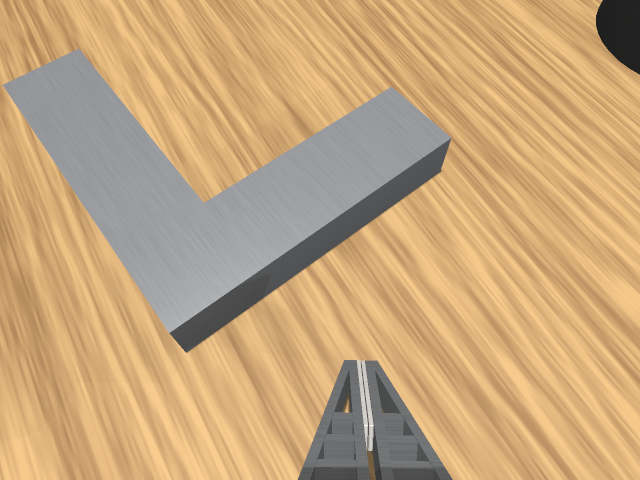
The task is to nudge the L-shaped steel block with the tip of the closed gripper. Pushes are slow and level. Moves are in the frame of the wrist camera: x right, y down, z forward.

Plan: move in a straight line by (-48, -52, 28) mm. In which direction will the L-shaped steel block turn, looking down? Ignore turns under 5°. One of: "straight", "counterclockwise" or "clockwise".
straight
